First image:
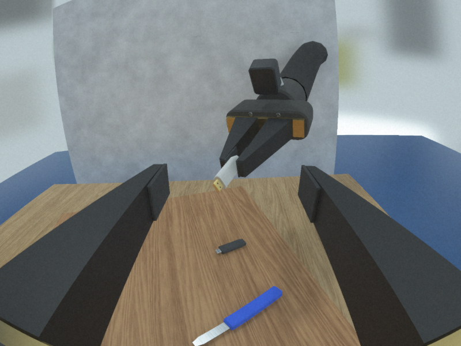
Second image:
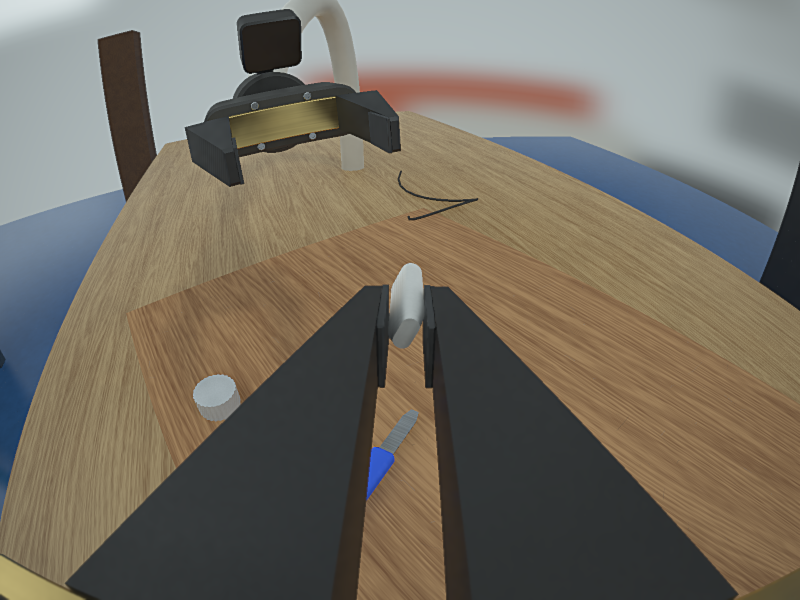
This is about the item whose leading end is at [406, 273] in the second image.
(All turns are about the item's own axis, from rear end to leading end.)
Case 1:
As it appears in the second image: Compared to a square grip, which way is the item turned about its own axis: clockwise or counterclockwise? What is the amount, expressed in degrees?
clockwise, 27.4°
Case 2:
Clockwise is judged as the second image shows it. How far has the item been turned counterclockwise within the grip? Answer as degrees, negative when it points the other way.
-27.4
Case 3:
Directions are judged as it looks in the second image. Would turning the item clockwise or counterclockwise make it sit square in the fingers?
counterclockwise
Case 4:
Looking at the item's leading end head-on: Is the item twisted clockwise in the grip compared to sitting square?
no
